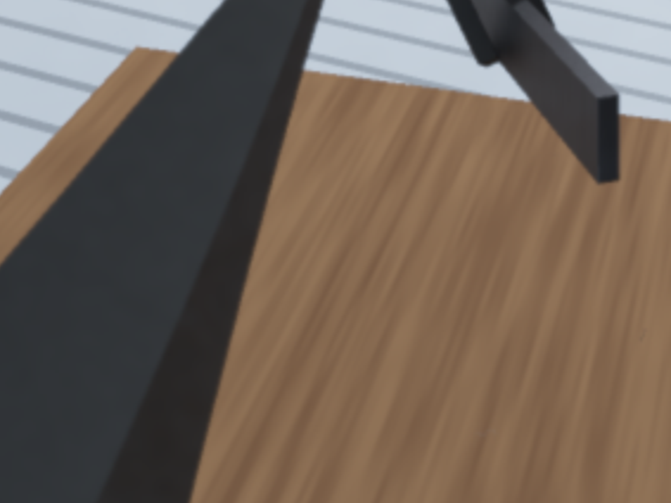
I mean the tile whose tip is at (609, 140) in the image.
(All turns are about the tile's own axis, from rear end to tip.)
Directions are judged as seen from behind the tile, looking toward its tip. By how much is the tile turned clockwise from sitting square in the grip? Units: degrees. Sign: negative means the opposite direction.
-22.7
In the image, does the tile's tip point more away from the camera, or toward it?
Toward
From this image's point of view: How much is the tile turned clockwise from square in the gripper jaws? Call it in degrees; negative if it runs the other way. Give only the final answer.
22.7
